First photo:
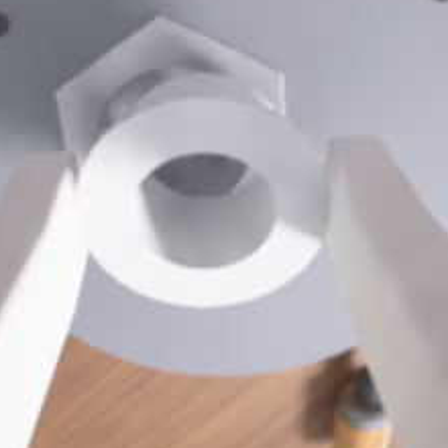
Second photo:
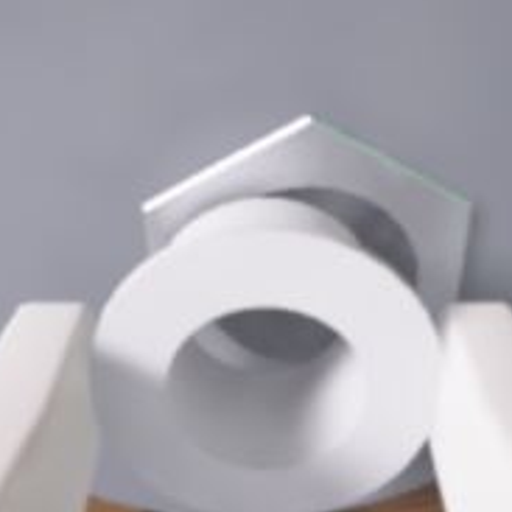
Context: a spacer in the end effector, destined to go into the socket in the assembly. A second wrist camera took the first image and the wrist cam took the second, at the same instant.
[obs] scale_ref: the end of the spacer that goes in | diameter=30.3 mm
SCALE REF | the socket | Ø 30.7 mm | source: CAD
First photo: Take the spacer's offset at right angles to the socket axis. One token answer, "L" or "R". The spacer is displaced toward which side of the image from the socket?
R

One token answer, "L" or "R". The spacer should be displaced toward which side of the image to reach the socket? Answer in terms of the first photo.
L
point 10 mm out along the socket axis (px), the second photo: [310, 328]
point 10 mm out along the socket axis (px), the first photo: [171, 164]

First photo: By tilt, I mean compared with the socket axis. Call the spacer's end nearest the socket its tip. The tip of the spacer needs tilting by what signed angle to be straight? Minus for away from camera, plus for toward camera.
-8°

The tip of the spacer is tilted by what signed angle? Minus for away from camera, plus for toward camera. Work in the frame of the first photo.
+8°
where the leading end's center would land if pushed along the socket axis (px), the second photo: [266, 284]
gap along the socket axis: 3.9 mm
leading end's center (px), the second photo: [265, 301]
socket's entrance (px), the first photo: [173, 143]
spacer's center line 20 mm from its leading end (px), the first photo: [203, 211]
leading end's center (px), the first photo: [203, 147]
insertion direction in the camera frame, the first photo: [0.00, -0.43, 0.90]
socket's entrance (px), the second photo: [308, 281]
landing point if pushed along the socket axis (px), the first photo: [203, 139]
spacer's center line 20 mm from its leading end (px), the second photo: [265, 388]
